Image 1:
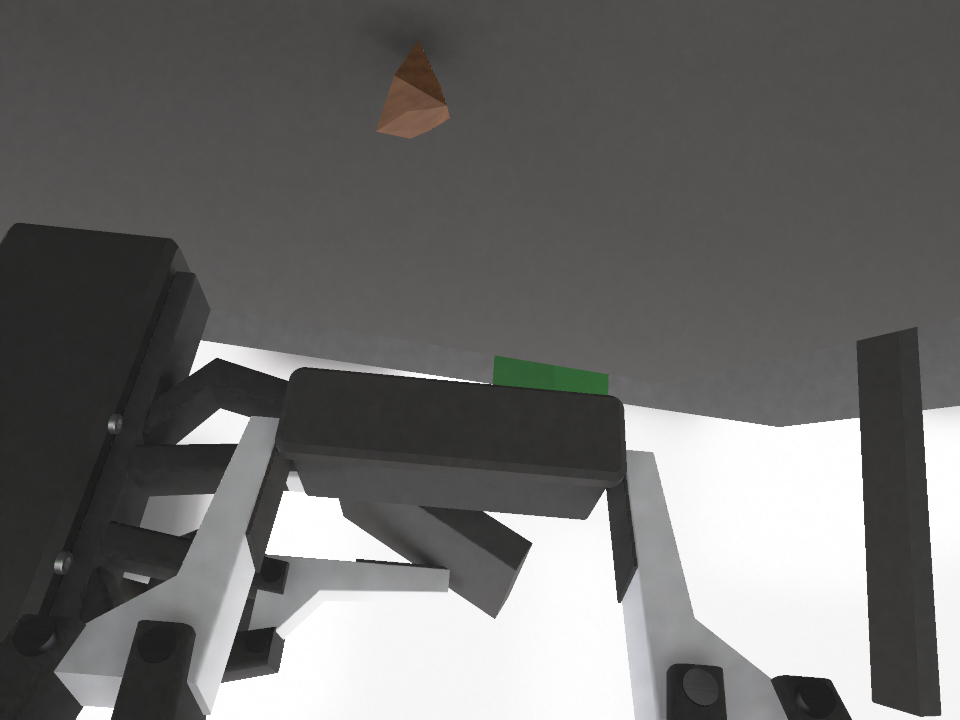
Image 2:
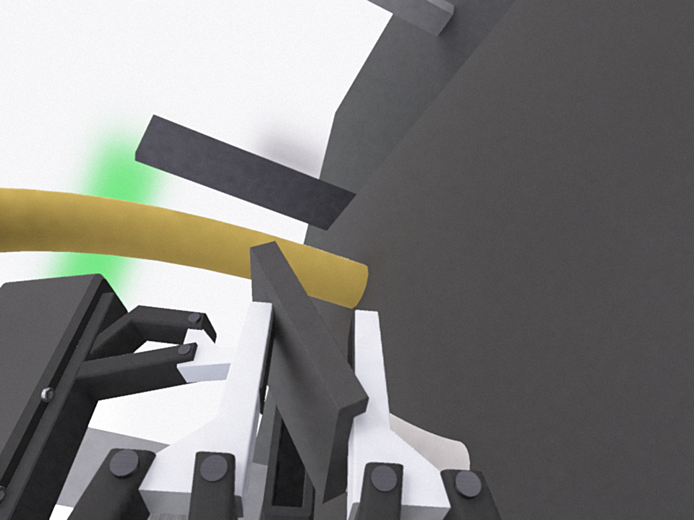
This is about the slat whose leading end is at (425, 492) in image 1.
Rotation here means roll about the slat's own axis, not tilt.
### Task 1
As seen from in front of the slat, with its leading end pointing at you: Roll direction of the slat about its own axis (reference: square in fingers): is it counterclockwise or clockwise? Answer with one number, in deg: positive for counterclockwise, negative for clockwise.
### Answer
-29
